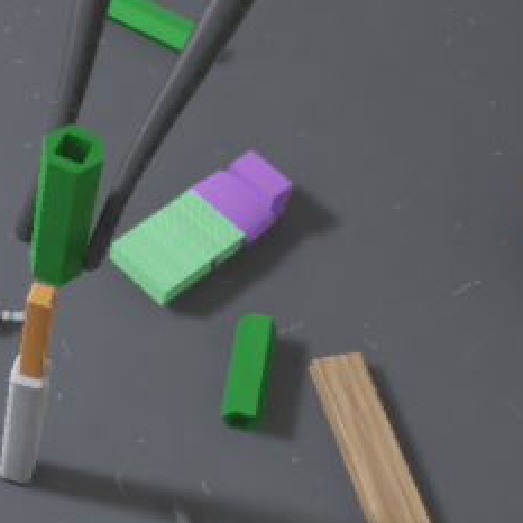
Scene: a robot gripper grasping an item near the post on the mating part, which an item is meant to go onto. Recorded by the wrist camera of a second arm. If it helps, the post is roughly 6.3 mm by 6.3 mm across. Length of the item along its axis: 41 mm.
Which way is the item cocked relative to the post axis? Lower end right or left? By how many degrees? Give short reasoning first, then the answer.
Lower end at [55, 264]
30 mm back along its center line: [68, 182]
If it were straight, that would be at [68, 182]
The difference has a component of 0.0 px left
At about 4.56 px/mm, that's 0.0 / 4.56 = 0.0 mm
Its top leans asin(0.0 / 30) = 0° that way
Final answer: 0°
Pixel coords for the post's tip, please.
[42, 292]
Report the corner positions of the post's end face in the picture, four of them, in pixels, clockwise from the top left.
[35, 282], [55, 287], [49, 303], [29, 298]
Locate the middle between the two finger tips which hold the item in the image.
[54, 254]
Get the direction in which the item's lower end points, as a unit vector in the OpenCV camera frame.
[-0.05, 0.49, 0.87]
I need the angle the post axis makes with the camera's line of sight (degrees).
36°
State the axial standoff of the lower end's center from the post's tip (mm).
13.9 mm
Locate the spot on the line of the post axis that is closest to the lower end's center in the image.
[47, 259]
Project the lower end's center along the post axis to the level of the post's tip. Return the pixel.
[50, 297]
